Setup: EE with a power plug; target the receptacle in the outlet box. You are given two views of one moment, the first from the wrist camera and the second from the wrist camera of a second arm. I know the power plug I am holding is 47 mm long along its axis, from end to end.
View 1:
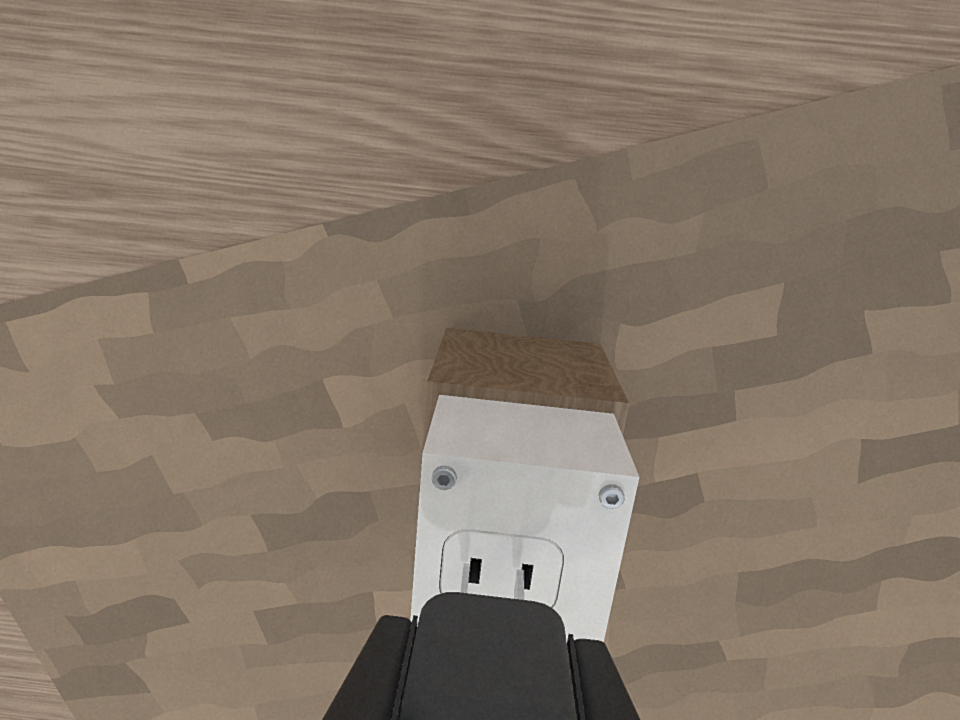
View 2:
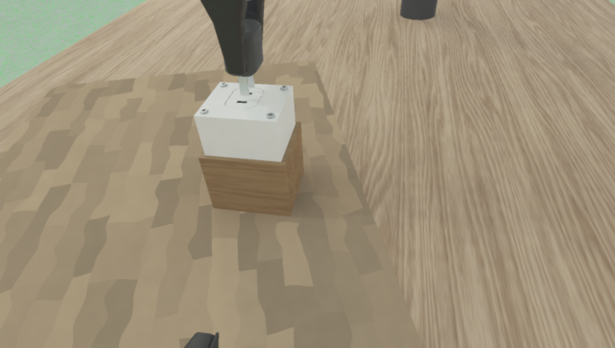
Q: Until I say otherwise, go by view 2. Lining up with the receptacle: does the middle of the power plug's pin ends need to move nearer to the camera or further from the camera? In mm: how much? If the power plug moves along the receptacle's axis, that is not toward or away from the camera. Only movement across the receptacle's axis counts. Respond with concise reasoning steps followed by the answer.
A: View 2: tip at [247, 91], receptacle at [244, 97]
View 1: tip at [492, 576], receptacle at [500, 573]
Let g be the gap along the axis, d the offset away from view 2's camera, and s the offset to the right in view 2
s ≈ 2.9 mm
In view 2 it looks 4.1 mm out along the axis: 0.88 g + 0.48 d = 4.1
In view 1 it looks -2.0 mm across the axis (right is positive): -0.96 d - 0.29 s = -2.0
Solving: g = 4.0 mm, d = 1.2 mm
=> 1.2 mm nearer

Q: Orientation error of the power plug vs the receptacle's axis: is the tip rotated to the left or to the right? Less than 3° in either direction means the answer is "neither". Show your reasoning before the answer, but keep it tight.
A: Tip at [247, 91]
10 mm back along its center line: [246, 78]
If it were straight, that would be at [245, 78]
The difference has a component of 0.6 px to the right
At about 1.42 px/mm, that's 0.6 / 1.42 = 0.4 mm
Its rear end leans asin(0.4 / 10) = 2° that way, so its tip points to the left
=> neither

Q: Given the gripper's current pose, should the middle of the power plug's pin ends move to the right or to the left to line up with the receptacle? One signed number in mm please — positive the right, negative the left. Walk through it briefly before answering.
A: Tip at [247, 91], receptacle at [244, 97]
Gap along the axis ≈ 4.0 mm
Pushed straight in, it lands at [248, 96]
Its miss has a component of 4.0 px to the right
Scale that way ≈ 1.38 px/mm
Offset = 4.0 / 1.38 = 2.9 mm
=> -2.9
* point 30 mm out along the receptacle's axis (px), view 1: [498, 677]
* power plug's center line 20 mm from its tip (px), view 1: [489, 639]
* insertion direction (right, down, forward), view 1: [0.06, -0.33, 0.94]
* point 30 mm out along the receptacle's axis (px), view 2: [237, 58]
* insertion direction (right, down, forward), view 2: [0.04, 0.75, 0.66]
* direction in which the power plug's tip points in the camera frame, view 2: [-0.01, 0.75, 0.66]
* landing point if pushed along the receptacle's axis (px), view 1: [492, 565]

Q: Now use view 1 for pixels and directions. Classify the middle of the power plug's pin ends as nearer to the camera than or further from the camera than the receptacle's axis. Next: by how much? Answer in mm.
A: 2.4 mm nearer

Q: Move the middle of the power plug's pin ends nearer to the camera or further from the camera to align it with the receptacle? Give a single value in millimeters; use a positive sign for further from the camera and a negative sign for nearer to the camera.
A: 2.4

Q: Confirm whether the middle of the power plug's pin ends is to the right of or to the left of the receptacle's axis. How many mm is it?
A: 2.0 mm left

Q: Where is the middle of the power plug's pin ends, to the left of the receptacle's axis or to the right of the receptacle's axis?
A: left
